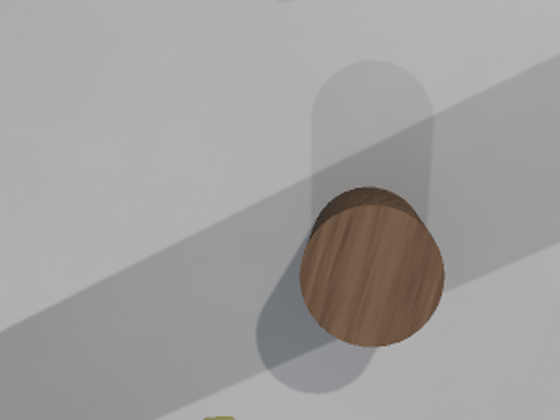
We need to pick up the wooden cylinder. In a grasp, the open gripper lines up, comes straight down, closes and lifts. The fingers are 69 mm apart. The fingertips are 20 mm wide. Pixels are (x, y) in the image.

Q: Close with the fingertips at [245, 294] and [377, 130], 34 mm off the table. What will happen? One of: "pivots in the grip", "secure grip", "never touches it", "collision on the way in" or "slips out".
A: slips out
